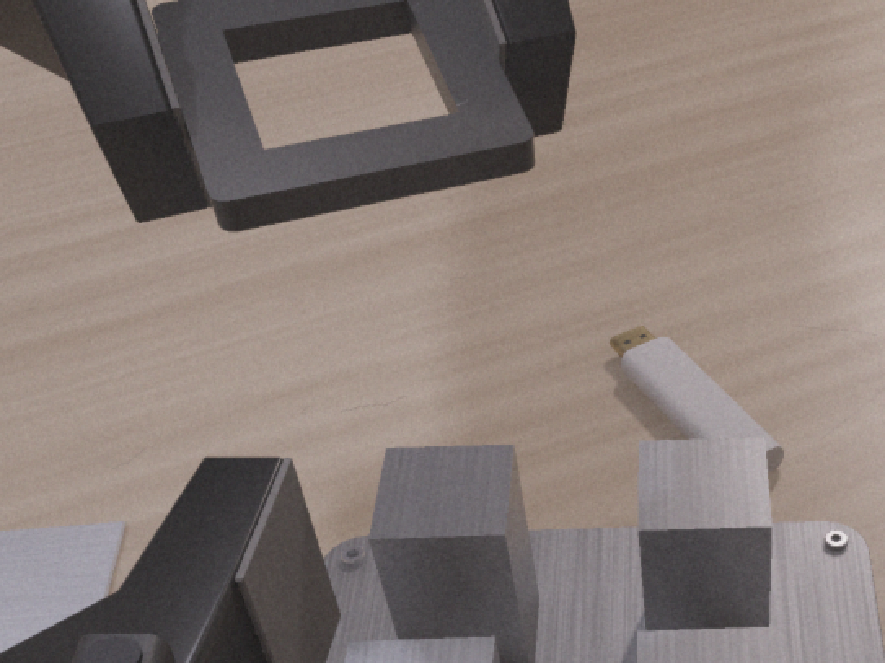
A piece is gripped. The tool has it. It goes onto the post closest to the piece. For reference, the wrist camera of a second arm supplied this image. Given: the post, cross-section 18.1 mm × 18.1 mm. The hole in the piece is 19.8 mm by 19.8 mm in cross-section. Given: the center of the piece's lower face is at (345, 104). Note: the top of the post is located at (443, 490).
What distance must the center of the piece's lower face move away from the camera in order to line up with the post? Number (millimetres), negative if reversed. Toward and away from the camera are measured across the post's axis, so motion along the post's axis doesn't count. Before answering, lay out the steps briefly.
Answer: Lower end at (345, 104), post at (443, 490)
Gap along the axis ≈ 56.6 mm
Pushed straight on, it lands at (434, 486)
Its miss has a component of 5.4 px away from the camera
Scale that way ≈ 4.92 px/mm
Offset = 5.4 / 4.92 = 1.1 mm
So: -1.1

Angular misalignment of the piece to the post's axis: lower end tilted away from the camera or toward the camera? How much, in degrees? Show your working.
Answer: Lower end at (345, 104)
10 mm back along its center line: (329, 21)
If it were straight, that would be at (324, 12)
The difference has a component of 7.8 px toward the camera
At about 4.46 px/mm, that's 7.8 / 4.46 = 1.7 mm
Its rear end leans asin(1.7 / 10) = 10° that way, so its lower end points away from the camera
So: 10 degrees away

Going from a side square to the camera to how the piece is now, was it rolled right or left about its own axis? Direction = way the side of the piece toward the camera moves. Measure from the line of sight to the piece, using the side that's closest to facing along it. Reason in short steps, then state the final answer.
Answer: Across its lower end, its midline runs from (189, 133) to (492, 77)
Square to the camera, that would run from (186, 120) to (497, 88)
So it's rolled about 7° right
So: right

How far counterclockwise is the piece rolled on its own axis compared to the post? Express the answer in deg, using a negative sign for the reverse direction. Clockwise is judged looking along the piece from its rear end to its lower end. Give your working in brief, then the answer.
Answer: Across its lower end, its midline runs from (189, 133) to (492, 77)
Matched to the post, that would run from (188, 96) to (499, 111)
So it's rolled about 21° counterclockwise
So: 21

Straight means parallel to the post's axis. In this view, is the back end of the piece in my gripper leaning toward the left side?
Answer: No

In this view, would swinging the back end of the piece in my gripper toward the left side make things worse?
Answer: No

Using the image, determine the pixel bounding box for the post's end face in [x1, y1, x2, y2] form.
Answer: [368, 444, 514, 539]

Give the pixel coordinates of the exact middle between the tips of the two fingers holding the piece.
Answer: (352, 129)

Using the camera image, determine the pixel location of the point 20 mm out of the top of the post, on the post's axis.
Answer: (418, 376)

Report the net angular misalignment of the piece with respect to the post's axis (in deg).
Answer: 10
